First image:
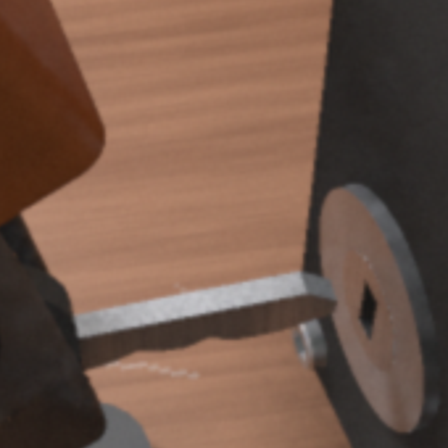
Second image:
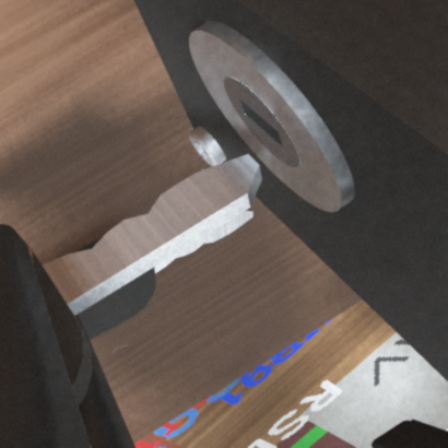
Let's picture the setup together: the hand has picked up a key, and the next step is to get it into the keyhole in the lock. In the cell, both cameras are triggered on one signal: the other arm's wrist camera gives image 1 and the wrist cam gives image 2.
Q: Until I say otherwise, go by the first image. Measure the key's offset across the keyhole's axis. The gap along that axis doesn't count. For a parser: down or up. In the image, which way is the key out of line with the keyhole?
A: up

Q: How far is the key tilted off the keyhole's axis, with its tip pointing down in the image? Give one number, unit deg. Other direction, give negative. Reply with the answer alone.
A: 5

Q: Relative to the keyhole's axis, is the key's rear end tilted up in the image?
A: Yes

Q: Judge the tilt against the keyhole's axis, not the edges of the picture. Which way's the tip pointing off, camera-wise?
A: Toward the camera.

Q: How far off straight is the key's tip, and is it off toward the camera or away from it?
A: 5°, toward the camera

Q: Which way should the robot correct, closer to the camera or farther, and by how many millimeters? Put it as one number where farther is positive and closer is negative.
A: +3.5 mm
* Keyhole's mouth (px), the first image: (368, 311)
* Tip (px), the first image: (332, 295)
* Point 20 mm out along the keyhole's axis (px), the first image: (172, 366)
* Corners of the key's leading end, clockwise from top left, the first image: (329, 279), (337, 300), (336, 312), (328, 290)
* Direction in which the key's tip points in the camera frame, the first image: [0.98, -0.19, 0.05]
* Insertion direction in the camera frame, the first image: [0.95, -0.27, 0.14]
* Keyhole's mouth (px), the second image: (260, 122)
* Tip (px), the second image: (255, 166)
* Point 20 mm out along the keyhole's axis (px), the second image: (112, 233)
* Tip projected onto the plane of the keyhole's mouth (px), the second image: (286, 143)
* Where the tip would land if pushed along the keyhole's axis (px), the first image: (372, 284)

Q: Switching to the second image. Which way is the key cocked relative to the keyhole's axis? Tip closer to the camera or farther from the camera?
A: Farther

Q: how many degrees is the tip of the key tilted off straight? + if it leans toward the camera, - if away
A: -5°
